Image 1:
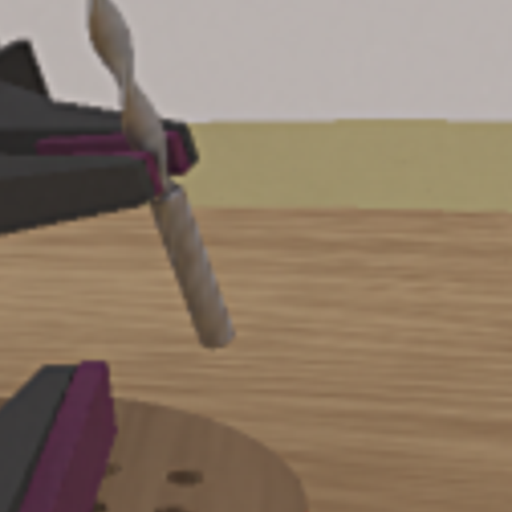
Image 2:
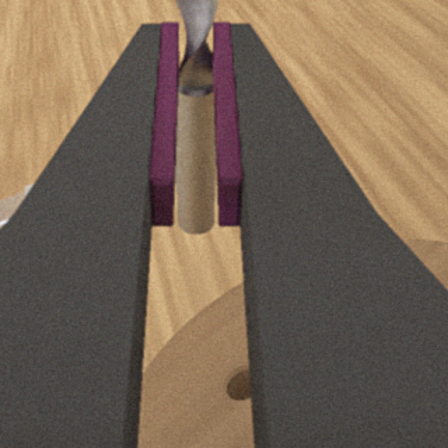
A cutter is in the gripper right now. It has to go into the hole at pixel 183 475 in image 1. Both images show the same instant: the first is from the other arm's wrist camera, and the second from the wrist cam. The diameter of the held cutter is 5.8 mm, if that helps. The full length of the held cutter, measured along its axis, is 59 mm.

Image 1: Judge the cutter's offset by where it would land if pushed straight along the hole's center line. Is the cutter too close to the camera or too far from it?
Too close
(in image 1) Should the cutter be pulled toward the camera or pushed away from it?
pushed
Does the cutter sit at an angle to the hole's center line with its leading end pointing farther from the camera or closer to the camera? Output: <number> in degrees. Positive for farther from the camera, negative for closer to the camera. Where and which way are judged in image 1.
+10
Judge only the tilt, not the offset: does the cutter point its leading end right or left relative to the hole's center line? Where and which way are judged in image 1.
Right
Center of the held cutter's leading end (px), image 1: (218, 341)
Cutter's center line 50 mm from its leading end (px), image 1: (113, 46)
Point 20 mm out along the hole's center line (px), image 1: (192, 364)
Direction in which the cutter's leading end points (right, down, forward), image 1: [0.24, 0.79, 0.57]
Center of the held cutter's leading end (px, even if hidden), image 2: (196, 223)
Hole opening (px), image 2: (243, 382)
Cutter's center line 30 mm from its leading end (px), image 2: (196, 60)
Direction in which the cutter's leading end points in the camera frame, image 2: [0.00, 0.83, 0.55]
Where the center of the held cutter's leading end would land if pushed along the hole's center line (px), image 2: (253, 350)
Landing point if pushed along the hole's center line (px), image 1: (205, 491)
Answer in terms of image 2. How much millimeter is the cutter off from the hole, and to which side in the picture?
3.7 mm to the right
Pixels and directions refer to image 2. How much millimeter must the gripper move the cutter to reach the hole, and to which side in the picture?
3.7 mm to the left
